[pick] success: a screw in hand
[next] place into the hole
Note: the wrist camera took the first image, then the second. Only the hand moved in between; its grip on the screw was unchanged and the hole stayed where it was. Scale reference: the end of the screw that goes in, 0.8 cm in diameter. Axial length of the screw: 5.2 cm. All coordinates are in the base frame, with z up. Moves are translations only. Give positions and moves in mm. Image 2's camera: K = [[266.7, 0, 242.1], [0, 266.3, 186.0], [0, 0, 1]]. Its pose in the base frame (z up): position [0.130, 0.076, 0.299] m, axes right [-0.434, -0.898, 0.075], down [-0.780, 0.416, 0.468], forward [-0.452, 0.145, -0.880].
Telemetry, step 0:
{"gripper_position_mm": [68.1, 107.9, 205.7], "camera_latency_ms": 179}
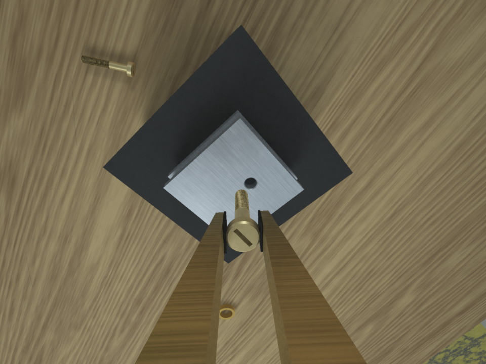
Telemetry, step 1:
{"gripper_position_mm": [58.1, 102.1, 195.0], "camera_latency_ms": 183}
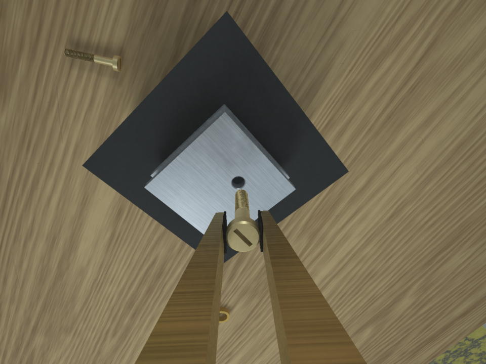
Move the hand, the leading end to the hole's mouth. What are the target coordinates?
[57.9, 103.1, 177.1]
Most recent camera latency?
183 ms
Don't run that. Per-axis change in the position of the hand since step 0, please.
[-10.0, -5.8, -10.7]
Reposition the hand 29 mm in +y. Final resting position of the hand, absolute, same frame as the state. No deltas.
[58.1, 131.1, 195.0]
